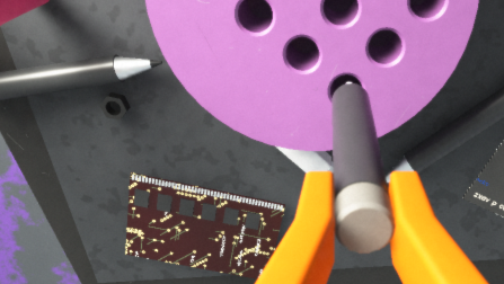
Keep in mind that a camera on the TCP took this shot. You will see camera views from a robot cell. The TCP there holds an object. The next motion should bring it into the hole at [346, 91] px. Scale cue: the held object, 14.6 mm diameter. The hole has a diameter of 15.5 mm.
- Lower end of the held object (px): (348, 83)
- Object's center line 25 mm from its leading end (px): (350, 102)
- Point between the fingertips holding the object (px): (361, 197)
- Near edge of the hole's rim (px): (344, 75)
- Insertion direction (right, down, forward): [0.00, -0.50, 0.87]
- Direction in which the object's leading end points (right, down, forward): [0.00, -0.50, 0.87]
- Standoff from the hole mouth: 20.5 mm
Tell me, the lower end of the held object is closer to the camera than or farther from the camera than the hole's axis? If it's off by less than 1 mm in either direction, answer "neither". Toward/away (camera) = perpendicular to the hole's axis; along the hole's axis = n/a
Closer
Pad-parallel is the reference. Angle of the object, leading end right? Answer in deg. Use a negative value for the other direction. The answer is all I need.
0.0
